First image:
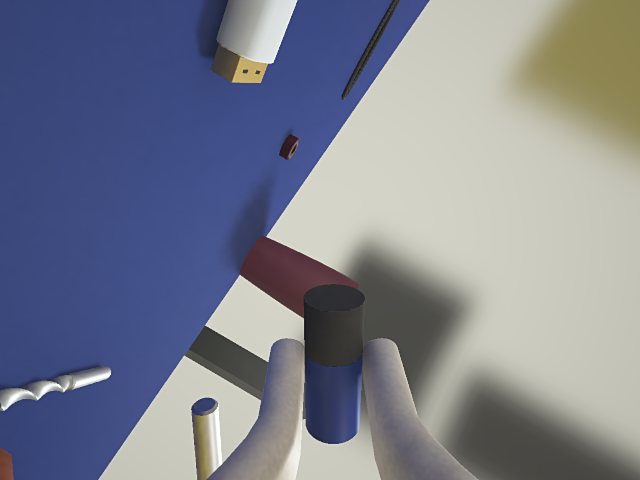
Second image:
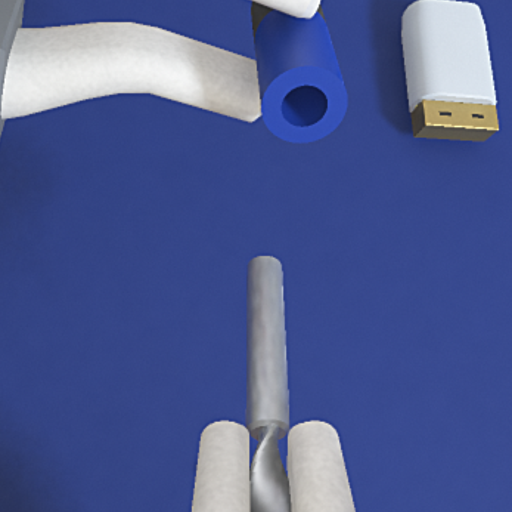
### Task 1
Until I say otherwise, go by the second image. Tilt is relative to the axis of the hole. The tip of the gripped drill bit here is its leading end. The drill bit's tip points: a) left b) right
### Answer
b
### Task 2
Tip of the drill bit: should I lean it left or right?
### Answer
Left.
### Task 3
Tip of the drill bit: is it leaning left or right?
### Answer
Right.
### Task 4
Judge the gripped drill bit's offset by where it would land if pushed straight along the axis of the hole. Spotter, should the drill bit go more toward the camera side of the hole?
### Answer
Yes
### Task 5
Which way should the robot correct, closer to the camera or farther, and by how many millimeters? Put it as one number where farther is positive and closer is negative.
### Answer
-28 mm
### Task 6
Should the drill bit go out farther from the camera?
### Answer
No
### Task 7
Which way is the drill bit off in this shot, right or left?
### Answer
It's off to the left.
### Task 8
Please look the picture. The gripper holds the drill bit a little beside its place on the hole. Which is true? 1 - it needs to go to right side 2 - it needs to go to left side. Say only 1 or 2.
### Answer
1
